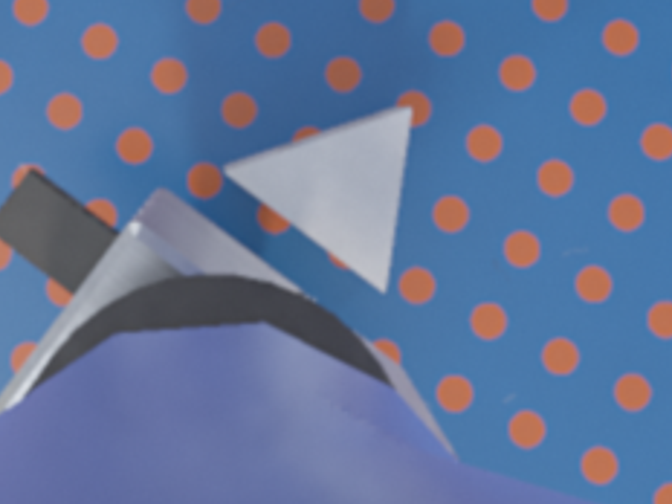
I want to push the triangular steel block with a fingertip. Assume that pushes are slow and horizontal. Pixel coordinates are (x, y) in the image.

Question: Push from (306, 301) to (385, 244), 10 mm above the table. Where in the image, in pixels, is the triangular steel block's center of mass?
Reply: (335, 186)

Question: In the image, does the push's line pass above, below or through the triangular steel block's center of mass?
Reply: Below it

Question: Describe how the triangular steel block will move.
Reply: It slides, and turns counterclockwise by about 40° (seen from above).
